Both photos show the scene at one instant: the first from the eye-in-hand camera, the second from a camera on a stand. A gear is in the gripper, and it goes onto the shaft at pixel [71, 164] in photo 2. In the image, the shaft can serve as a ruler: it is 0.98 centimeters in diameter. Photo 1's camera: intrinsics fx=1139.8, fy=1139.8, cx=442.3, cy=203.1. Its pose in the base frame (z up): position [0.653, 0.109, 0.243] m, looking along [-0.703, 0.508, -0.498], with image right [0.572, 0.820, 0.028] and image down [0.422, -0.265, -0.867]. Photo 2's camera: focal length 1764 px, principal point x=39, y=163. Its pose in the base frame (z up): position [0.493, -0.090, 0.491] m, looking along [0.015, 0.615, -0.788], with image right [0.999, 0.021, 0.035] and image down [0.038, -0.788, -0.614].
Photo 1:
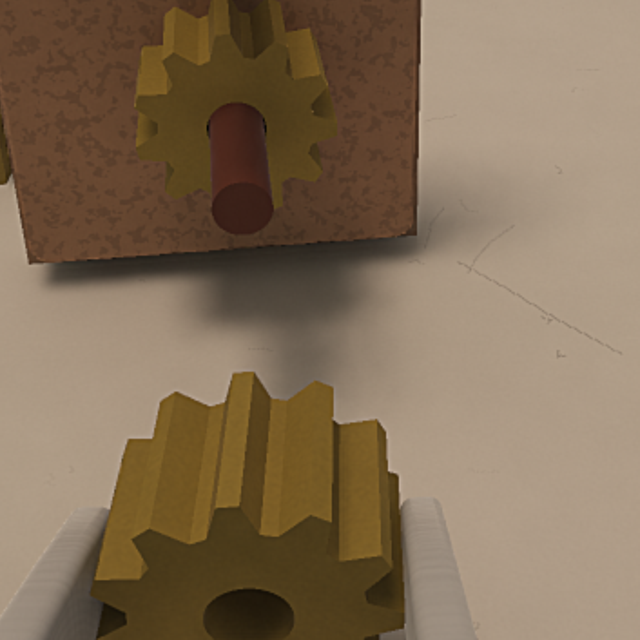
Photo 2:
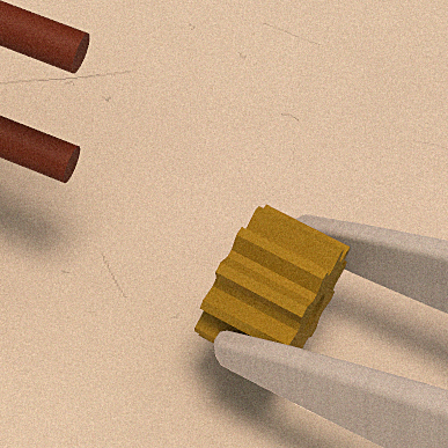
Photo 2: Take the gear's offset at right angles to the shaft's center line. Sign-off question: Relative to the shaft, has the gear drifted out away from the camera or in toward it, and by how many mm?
Out away from the camera, 13.1 mm
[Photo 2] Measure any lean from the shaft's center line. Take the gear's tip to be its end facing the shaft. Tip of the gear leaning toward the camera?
No
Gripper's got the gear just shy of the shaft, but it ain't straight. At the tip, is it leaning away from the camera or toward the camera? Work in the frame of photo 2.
Away
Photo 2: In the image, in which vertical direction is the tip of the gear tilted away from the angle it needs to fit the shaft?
Up
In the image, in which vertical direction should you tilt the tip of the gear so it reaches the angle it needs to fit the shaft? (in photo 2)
Down
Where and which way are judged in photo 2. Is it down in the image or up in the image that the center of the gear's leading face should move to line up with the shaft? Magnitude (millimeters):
up, 9.4 mm
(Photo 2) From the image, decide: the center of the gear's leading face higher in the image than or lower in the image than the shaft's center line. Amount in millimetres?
lower, 9.4 mm
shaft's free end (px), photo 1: x=242, y=209
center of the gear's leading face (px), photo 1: x=261, y=478
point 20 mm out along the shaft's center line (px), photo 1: x=247, y=278
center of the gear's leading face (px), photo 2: x=231, y=269
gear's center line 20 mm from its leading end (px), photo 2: x=303, y=307
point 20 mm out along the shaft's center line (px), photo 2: x=146, y=194
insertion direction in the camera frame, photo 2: [-0.90, -0.36, 0.24]
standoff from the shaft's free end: 44.1 mm
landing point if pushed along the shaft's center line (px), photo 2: x=68, y=204
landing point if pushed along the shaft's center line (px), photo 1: x=248, y=293
